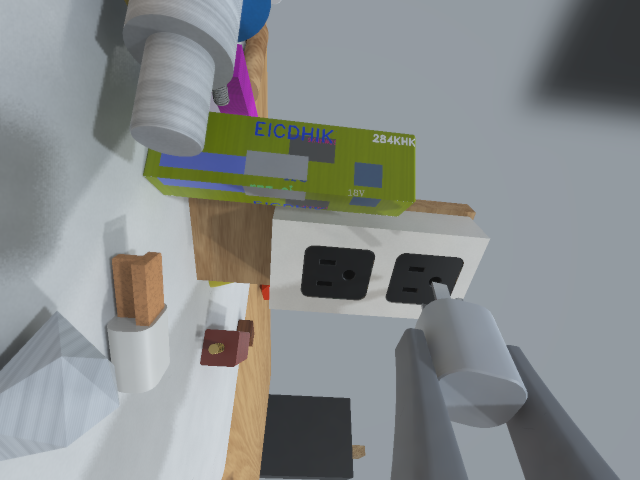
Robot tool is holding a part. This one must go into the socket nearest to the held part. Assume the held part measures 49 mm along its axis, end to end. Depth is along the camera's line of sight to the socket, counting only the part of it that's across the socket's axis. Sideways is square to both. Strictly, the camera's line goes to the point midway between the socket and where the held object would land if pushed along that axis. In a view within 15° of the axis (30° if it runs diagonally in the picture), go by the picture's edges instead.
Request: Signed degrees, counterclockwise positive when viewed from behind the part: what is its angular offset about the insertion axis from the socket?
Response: -4
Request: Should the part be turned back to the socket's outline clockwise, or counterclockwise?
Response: counterclockwise
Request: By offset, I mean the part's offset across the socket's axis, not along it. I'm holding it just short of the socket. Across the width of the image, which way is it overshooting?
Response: To the right.
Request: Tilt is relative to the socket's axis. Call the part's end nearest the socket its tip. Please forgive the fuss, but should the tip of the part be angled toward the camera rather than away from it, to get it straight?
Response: Yes
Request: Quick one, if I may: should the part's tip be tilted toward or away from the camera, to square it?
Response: Toward
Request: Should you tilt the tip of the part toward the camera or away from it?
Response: toward
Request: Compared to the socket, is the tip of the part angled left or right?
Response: Right.
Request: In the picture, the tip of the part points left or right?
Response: right
